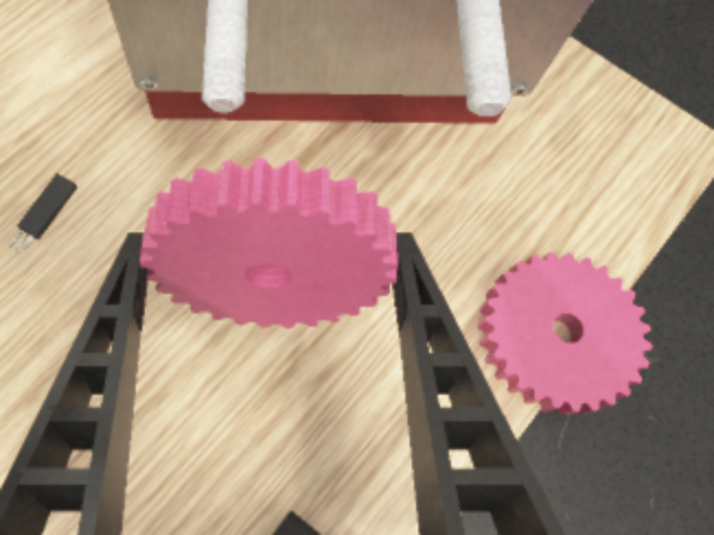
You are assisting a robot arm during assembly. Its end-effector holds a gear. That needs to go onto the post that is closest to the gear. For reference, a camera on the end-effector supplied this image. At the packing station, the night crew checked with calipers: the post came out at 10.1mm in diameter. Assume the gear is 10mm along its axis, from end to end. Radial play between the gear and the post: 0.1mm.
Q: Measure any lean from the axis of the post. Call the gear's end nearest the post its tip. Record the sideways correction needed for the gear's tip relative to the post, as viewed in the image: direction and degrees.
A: Left, 2.7°
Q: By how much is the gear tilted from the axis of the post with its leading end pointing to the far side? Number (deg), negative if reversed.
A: +9.8
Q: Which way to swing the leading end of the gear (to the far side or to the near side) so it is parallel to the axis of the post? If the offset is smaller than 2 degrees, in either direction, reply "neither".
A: near side
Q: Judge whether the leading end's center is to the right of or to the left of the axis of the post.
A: right
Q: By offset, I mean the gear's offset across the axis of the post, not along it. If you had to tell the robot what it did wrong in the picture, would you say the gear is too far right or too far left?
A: I'd say it's too far right.
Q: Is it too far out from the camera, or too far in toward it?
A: Too far in toward the camera, 1.5 mm.
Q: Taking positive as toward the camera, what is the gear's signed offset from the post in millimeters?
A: +1.5 mm
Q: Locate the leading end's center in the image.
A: (270, 236)
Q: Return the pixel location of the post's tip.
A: (222, 105)
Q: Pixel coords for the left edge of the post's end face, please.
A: (210, 105)
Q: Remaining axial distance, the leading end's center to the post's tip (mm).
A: 33.9 mm
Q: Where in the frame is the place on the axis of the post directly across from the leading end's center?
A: (216, 237)
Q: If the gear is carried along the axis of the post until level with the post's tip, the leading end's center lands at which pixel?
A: (272, 104)
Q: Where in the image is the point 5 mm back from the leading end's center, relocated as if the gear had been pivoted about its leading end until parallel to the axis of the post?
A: (270, 257)
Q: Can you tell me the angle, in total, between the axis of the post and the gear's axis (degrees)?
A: 10.2 degrees
